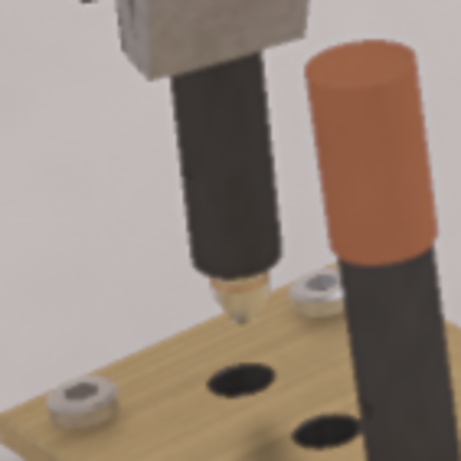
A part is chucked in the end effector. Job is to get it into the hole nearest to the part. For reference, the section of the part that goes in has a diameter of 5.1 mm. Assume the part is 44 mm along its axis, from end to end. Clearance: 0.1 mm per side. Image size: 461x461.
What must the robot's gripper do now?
Tilt the part's back end 2° left and 5° away from the camera, pivoting on its leading end. Shift the part 1.0 mm left and 0.6 mm towards the camera. Then push it straight in.
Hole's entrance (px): (241, 380)
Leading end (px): (244, 317)
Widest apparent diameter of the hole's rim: 63 px
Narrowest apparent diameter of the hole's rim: 30 px
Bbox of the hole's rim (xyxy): [210, 364, 273, 396]
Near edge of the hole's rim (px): (244, 395)
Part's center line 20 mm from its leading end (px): (221, 116)
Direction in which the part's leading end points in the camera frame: [-0.02, 0.87, 0.50]
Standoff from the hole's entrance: 5.7 mm
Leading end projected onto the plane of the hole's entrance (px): (253, 375)
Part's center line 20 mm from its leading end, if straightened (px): (211, 107)
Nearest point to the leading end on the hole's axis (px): (232, 322)
